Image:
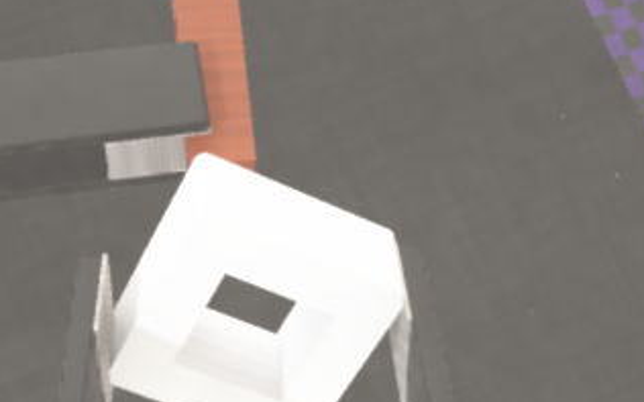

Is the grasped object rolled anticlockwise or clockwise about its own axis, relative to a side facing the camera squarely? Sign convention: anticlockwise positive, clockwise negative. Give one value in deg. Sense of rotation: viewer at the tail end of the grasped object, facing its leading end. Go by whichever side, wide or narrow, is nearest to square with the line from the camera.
-28
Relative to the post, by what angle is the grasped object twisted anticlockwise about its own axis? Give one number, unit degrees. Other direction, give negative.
-25
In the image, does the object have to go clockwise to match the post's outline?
No.
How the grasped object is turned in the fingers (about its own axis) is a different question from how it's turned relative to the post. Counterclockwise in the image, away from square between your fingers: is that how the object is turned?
No
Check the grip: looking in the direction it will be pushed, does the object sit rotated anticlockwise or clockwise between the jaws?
It sits rotated clockwise between the jaws.
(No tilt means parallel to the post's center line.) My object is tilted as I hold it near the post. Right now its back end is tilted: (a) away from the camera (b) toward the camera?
b
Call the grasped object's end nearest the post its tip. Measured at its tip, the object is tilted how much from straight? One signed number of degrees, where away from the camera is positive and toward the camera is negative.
+31°
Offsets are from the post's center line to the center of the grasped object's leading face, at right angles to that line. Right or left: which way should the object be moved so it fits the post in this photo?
left
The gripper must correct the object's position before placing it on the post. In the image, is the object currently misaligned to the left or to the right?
To the right
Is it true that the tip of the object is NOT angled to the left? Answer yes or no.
yes
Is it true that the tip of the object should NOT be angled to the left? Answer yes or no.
no
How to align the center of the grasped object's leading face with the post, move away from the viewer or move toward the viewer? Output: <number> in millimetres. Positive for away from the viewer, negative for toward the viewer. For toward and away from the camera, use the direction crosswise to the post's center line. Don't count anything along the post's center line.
18.1
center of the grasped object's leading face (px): [251, 274]
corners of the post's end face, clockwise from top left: [189, 163], [255, 159], [252, 190], [188, 194]
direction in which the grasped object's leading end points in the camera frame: [-0.03, -0.60, 0.80]
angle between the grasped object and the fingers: 0°
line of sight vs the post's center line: 62°
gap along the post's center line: 26.7 mm
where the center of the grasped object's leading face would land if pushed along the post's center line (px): [235, 121]
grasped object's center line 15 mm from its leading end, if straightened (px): [261, 367]
